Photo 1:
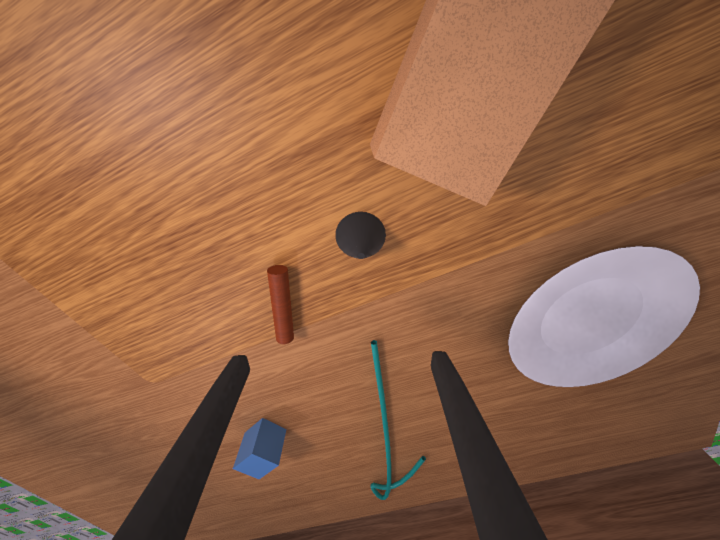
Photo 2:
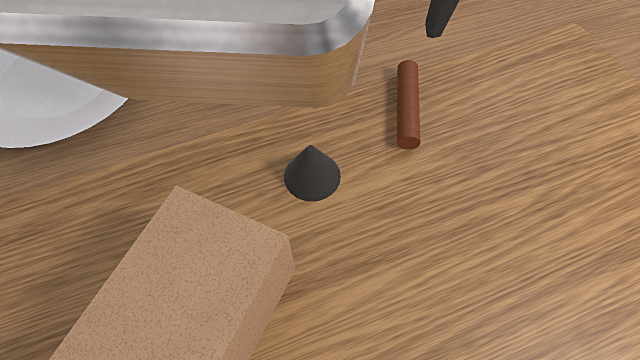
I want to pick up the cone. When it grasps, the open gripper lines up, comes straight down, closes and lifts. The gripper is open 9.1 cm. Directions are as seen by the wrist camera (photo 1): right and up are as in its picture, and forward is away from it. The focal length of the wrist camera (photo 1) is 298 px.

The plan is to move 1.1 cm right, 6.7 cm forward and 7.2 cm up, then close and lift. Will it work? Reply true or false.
false
